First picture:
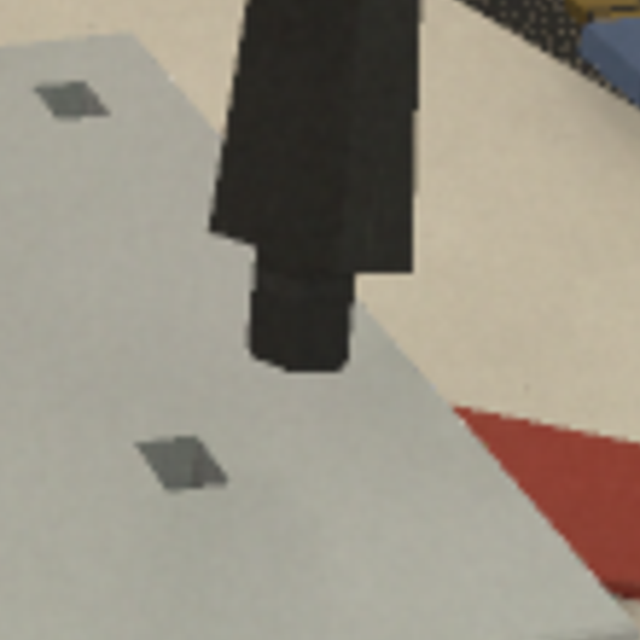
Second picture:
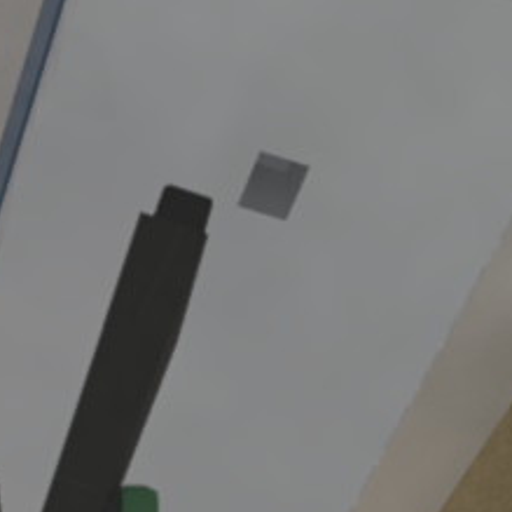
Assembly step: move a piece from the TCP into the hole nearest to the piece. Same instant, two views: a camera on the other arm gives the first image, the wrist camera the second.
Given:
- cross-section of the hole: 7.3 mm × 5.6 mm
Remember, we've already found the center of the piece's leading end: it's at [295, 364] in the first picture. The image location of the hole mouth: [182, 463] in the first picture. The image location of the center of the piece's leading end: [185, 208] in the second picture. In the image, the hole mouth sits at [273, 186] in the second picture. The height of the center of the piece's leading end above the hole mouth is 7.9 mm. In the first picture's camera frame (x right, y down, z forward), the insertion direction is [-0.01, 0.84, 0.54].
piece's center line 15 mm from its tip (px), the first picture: [313, 183]
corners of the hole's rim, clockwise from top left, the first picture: [134, 443], [196, 434], [231, 483], [167, 492]
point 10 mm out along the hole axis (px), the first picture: [195, 360]
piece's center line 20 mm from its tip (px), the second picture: [128, 367]
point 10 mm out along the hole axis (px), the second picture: [272, 242]
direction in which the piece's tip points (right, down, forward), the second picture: [0.27, -0.82, 0.50]
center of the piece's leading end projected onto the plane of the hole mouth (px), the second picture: [189, 164]
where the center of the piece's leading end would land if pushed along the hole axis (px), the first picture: [283, 445]
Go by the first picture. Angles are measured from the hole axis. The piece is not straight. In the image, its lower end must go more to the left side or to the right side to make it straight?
left
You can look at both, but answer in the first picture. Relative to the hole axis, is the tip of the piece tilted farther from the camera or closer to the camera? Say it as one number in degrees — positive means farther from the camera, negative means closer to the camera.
-21
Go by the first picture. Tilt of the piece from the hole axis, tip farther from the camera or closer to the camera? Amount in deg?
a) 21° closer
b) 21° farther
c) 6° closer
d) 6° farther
a
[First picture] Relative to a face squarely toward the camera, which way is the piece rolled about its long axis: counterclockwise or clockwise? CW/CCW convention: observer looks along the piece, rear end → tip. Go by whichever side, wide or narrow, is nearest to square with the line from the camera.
counterclockwise
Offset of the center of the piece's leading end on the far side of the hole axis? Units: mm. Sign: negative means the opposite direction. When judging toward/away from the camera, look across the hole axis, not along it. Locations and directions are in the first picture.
4.7
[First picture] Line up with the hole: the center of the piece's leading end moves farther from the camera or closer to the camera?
closer
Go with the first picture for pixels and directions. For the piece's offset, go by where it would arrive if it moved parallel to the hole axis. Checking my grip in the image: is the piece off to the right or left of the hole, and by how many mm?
Right, 7.9 mm
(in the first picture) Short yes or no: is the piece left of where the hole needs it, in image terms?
No
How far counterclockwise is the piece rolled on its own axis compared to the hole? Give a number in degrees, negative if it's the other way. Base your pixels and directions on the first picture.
6
